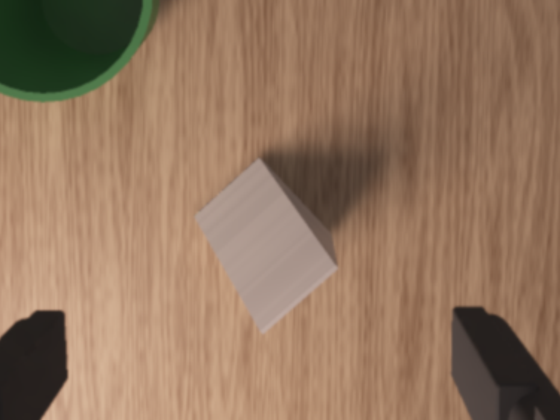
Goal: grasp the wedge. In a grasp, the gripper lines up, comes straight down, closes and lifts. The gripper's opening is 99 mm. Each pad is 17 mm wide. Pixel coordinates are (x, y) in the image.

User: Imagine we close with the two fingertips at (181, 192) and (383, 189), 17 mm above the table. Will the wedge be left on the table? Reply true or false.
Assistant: true
